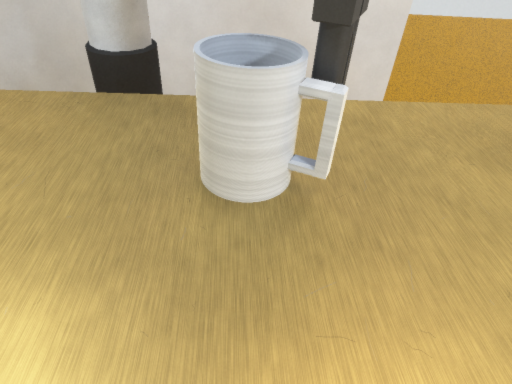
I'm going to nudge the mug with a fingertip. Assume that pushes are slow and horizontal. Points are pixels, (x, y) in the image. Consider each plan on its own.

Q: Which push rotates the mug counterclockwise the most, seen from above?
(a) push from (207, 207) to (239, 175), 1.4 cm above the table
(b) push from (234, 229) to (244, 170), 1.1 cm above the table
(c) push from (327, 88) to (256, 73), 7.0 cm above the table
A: (c)
